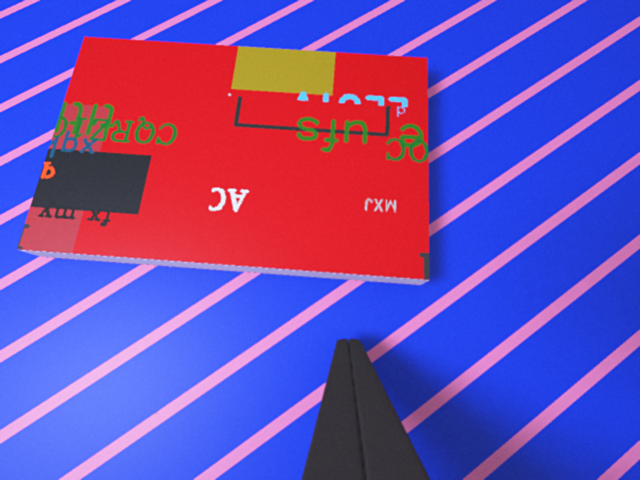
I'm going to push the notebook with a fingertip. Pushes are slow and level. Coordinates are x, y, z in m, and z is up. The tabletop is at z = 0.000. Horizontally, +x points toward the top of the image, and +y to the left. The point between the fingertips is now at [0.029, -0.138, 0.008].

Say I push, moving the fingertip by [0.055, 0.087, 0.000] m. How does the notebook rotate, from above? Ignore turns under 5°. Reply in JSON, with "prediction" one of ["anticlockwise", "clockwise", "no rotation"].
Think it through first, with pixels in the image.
The push goes from [347, 345] to [125, 201].
In the image, it goes mostly left.
The center of mass is at [242, 153].
The push's line passes below the center of mass.
Pushing left, below the center of mass, turns it clockwise.
Answer: {"prediction": "clockwise"}
